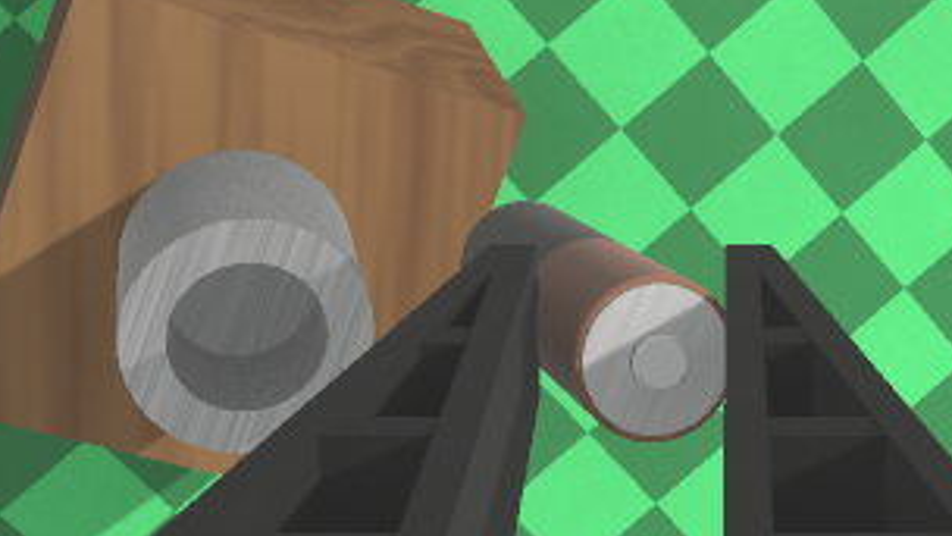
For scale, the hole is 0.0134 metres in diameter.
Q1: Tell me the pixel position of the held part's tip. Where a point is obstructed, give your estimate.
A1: (523, 263)
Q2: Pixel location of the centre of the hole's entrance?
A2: (247, 337)
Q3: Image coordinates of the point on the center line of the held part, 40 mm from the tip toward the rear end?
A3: (641, 348)
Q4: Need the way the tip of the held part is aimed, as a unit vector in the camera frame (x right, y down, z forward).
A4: [-0.28, -0.05, 0.96]
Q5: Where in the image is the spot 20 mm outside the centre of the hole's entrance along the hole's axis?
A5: (261, 438)
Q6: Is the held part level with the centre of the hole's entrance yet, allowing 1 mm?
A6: No
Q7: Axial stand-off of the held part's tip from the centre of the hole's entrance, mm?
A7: 8.0 mm
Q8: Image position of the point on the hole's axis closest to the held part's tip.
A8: (252, 375)
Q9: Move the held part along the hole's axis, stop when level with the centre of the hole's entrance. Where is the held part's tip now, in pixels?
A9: (507, 231)
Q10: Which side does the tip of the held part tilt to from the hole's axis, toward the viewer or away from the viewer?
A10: Away
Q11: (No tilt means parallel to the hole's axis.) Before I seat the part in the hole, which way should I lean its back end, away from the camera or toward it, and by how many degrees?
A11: Away from the camera, by 12 degrees.
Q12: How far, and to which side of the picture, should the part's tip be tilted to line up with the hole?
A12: 4° to the right
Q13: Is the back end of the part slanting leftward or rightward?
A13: It slants rightward.
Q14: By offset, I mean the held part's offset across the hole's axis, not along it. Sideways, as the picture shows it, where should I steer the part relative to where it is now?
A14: Further left
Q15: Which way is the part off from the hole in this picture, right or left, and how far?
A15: Right, 23.3 mm
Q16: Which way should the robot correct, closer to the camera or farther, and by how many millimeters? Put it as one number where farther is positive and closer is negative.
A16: +2.1 mm
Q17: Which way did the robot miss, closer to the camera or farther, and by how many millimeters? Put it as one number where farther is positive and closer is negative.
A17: -2.1 mm
